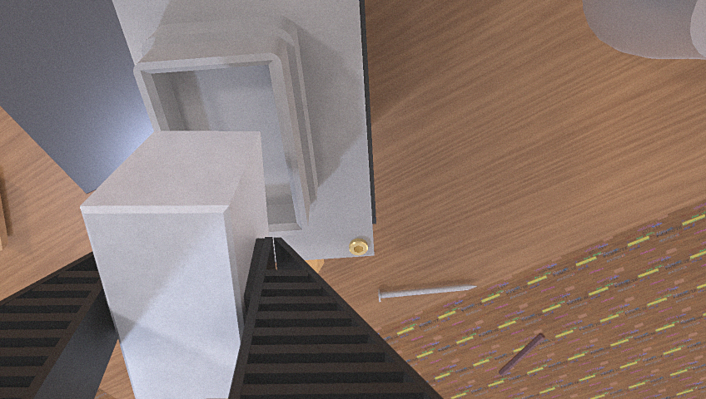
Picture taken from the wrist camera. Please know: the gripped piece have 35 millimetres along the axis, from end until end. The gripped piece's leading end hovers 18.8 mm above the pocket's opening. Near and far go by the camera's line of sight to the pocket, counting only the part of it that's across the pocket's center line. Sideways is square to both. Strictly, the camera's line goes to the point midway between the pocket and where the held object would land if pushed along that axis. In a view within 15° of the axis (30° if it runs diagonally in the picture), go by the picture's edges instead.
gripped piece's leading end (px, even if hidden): (220, 215)
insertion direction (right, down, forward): [-0.02, -0.59, 0.81]
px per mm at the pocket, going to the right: 4.0
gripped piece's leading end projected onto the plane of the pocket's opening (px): (234, 171)
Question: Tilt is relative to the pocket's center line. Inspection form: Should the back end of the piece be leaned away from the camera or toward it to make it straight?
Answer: The back end should be leaned 8° away from the camera.
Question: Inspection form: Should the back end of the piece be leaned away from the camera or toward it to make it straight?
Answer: The back end should be leaned 8° away from the camera.
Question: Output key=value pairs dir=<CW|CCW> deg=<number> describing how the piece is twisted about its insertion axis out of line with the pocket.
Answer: dir=CW deg=5
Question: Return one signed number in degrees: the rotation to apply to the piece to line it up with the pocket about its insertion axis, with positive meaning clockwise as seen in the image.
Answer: -5
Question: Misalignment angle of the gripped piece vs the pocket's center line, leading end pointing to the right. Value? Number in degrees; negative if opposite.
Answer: 3
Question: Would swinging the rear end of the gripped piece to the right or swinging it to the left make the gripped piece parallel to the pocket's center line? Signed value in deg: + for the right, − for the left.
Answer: 3
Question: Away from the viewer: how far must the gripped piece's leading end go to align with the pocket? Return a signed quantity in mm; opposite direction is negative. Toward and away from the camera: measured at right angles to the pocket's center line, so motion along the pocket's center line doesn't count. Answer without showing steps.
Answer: -3
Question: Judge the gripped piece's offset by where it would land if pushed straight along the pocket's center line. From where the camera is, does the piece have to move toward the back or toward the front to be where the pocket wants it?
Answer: front
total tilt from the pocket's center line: 8°
